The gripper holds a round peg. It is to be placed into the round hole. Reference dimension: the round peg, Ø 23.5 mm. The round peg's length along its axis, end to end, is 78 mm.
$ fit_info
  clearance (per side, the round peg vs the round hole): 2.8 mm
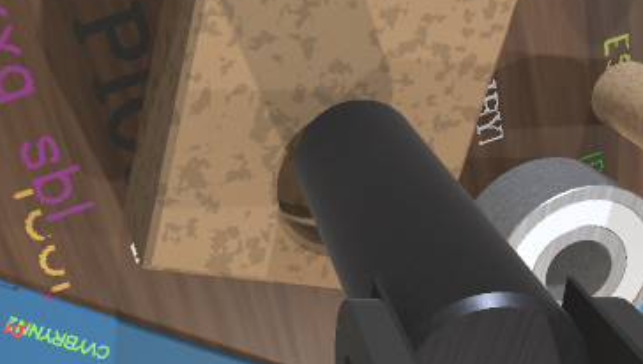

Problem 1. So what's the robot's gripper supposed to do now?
Tilt the round peg's back end 8 degrees right, pivoting on its tip. Move the round peg 7.2 mm down in the image. Then guide it straight in.
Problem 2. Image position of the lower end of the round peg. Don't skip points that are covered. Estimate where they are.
(355, 157)
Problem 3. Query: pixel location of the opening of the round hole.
(349, 184)
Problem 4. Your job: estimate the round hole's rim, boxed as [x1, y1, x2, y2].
[279, 113, 419, 250]
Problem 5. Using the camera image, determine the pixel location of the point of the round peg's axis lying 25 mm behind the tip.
(385, 207)
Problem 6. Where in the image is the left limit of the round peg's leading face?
(300, 157)
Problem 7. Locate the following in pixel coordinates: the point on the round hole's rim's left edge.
(279, 188)
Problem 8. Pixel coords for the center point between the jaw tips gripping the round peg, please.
(464, 331)
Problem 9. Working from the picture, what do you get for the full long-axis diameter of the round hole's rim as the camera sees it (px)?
149
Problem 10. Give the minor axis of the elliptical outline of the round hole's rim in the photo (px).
127
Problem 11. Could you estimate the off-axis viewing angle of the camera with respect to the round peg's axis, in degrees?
23
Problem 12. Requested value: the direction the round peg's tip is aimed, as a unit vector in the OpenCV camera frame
[-0.01, -0.41, 0.91]
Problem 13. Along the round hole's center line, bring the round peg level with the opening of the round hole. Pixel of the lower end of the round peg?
(347, 149)
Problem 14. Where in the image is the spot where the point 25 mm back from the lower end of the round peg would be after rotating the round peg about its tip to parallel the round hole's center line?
(406, 206)
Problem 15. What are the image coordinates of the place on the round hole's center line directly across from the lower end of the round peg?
(357, 191)
